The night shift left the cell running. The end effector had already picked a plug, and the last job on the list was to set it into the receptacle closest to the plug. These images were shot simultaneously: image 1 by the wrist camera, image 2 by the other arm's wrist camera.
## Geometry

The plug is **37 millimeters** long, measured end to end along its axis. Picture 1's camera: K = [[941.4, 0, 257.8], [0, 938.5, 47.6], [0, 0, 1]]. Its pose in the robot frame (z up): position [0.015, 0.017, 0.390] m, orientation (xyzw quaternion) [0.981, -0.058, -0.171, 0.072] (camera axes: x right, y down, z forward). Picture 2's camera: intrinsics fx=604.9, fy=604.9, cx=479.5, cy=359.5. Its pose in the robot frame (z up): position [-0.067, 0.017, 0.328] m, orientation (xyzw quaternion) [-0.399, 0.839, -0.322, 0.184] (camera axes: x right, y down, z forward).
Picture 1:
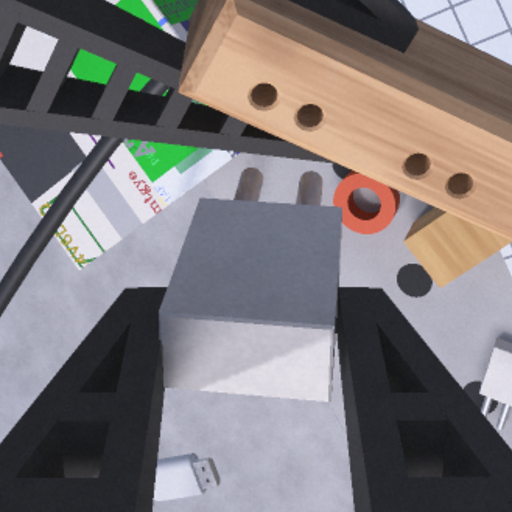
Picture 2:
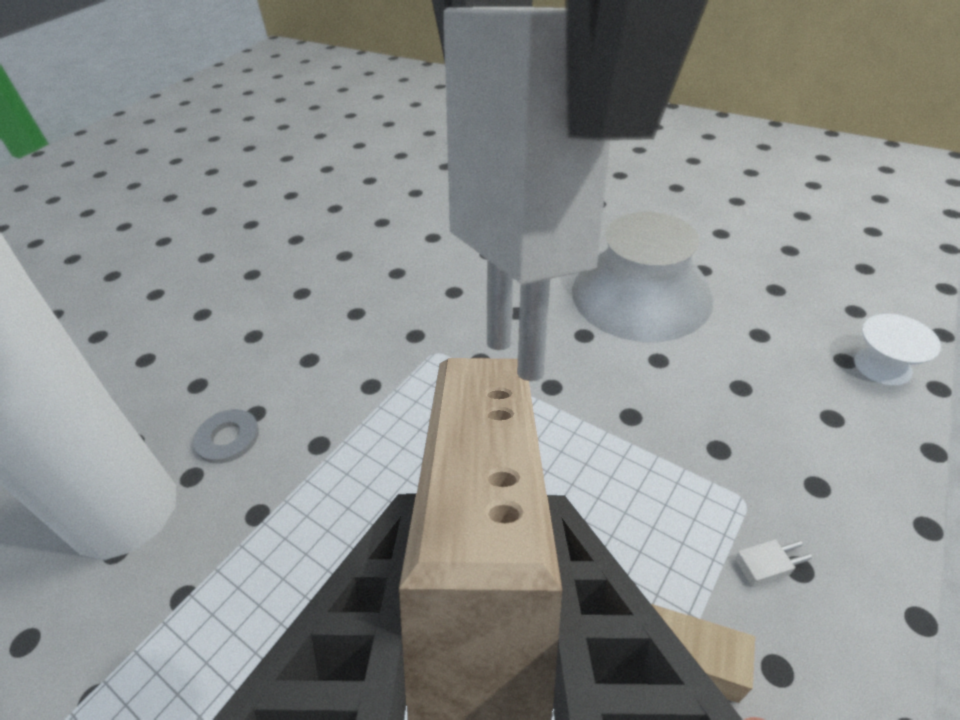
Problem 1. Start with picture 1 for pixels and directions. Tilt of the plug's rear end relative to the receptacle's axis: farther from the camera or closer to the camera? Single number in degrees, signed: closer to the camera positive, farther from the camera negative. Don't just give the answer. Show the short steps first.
Leading end at (281, 179)
30 mm back along its center line: (254, 314)
If it were straight, that would be at (289, 331)
The difference has a component of 17.1 px closer to the camera
At about 7.56 px/mm, that's 17.1 / 7.56 = 2.3 mm
Its rear end leans asin(2.3 / 30) = 4° that way, so its leading end points farther from the camera
So: 4
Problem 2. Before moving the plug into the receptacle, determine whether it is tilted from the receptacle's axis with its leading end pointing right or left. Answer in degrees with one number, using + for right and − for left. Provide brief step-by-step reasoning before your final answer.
Leading end at (281, 179)
30 mm back along its center line: (254, 314)
If it were straight, that would be at (289, 331)
The difference has a component of 33.6 px left
At about 9.54 px/mm, that's 33.6 / 9.54 = 3.5 mm
Its rear end leans asin(3.5 / 30) = 7° that way, so its leading end points right
So: 7
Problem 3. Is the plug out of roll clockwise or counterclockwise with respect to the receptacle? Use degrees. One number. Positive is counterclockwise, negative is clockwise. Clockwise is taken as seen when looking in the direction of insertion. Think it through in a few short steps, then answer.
Across its leading end, its midline runs from (240, 177) to (322, 182)
Matched to the receptacle, that would run from (245, 160) to (317, 198)
So it's rolled about 27° counterclockwise
So: 27
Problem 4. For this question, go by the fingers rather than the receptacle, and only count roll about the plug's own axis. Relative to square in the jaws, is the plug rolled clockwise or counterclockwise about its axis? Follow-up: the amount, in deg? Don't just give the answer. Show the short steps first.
Across its leading end, its midline runs from (240, 177) to (322, 182)
Square in the fingers, that would run from (240, 177) to (322, 182)
So it's rolled about 0°
So: 0°
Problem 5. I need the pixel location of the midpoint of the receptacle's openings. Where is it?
(287, 106)
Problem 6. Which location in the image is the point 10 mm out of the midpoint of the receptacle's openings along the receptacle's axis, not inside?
(289, 138)
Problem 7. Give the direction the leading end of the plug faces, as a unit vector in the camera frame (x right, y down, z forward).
[0.12, -0.34, 0.93]
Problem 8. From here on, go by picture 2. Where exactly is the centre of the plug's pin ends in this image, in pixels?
(514, 358)
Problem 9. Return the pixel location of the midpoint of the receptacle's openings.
(503, 493)
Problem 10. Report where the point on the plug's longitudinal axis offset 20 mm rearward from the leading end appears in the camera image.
(519, 196)
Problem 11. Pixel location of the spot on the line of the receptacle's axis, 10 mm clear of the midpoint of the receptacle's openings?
(504, 429)
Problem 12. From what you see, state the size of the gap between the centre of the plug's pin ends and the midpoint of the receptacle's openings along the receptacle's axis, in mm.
20.7
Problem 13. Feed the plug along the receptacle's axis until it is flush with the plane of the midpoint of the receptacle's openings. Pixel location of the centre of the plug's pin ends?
(509, 498)
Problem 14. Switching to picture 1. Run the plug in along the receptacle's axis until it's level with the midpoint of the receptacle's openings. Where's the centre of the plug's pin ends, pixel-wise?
(277, 108)
